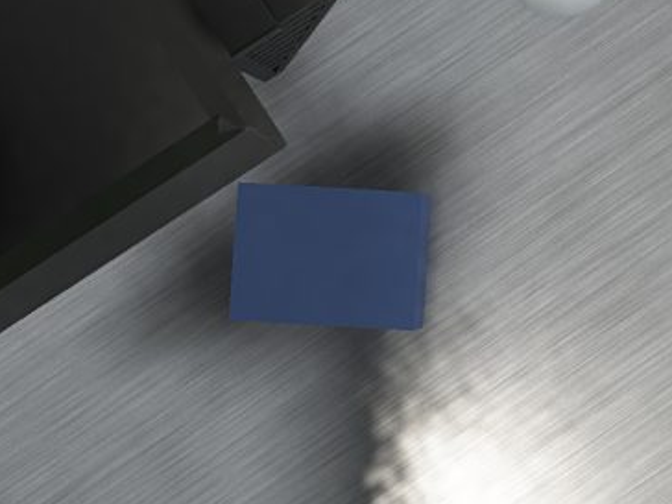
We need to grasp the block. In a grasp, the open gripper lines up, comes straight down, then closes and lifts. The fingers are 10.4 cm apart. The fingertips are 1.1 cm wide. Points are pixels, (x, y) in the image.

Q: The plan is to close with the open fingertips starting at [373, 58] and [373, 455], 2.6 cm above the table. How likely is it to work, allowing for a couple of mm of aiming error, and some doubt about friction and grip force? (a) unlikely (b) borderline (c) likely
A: b
